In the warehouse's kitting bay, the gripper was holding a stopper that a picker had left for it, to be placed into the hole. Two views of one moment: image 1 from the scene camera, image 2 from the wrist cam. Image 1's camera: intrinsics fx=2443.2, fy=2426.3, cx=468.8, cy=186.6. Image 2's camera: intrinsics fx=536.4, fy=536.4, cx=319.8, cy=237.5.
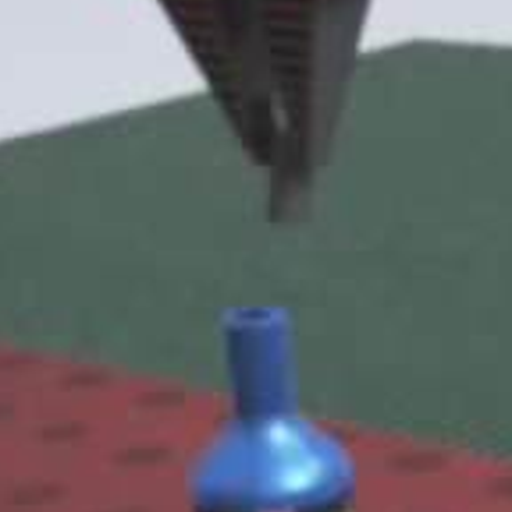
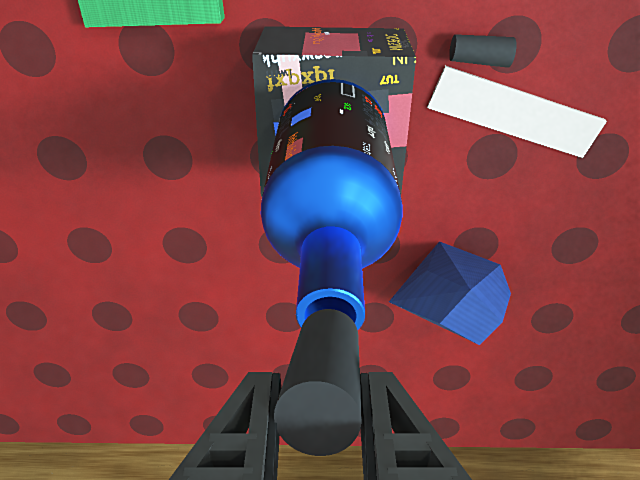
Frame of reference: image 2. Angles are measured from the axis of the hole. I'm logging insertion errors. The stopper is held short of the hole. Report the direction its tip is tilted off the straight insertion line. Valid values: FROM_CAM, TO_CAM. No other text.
FROM_CAM
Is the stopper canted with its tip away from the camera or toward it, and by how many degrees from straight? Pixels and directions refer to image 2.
Tip away from the camera, 16.9°
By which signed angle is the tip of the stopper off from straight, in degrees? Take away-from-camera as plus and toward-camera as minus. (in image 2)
+16.9°
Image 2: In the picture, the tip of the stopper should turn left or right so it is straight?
left
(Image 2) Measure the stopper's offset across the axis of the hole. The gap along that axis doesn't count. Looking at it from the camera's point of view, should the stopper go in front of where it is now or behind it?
behind
